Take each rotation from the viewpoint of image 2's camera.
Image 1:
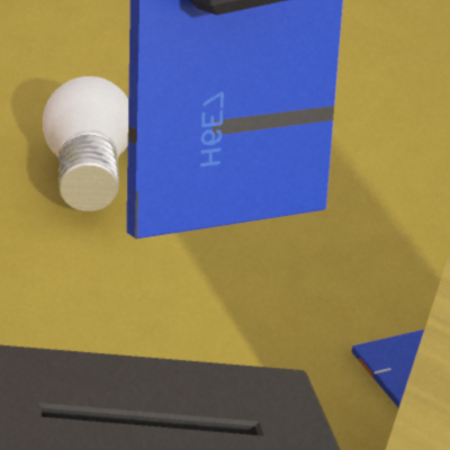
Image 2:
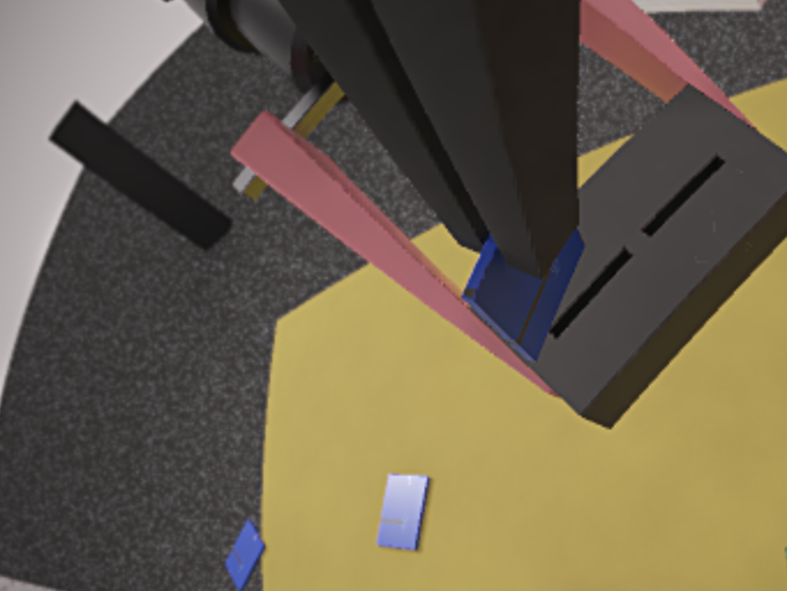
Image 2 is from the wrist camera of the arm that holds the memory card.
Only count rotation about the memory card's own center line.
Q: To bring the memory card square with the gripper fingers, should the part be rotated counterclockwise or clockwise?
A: Clockwise
